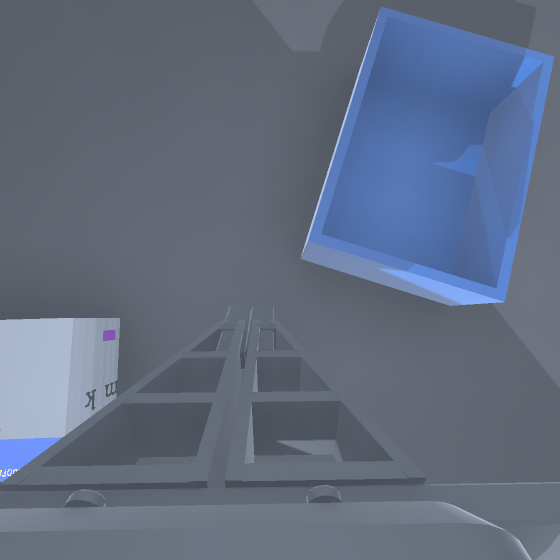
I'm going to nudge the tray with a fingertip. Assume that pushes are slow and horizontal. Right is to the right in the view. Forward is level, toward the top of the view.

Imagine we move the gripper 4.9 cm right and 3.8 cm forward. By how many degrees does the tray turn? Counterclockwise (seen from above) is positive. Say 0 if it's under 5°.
0

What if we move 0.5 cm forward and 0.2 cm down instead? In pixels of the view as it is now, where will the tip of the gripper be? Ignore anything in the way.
[252, 301]

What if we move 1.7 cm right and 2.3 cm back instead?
[291, 367]
